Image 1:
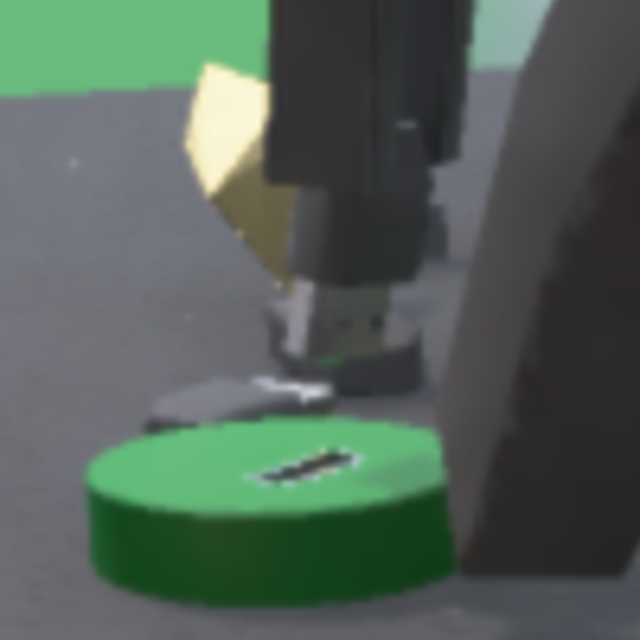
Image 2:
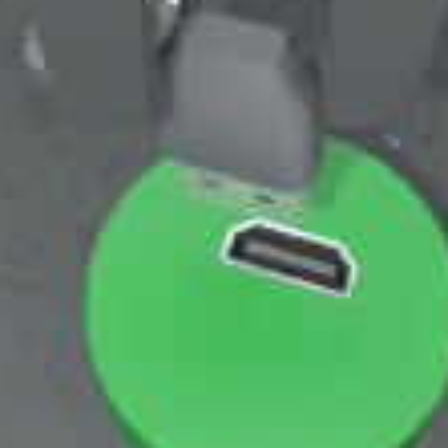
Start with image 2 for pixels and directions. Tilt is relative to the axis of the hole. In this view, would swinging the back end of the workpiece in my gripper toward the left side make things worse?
Yes
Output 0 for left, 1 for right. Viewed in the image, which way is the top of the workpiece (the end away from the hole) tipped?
0
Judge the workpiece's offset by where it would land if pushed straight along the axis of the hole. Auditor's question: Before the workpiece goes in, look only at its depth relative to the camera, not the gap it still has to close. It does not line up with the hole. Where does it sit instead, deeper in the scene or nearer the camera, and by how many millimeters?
Deeper in the scene, 2 mm
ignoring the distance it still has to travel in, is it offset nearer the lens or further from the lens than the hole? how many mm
further from the lens, 2 mm
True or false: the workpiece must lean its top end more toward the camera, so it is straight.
True
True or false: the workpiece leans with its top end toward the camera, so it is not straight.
False
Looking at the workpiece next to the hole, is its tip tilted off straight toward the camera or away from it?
Its tip is tilted off toward the camera.
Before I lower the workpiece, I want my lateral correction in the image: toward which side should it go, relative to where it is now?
The right.
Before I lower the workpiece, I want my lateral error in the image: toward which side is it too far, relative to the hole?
The left.
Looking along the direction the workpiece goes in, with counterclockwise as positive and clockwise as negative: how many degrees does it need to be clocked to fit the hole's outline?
4°
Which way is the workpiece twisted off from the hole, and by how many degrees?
Clockwise, 4°
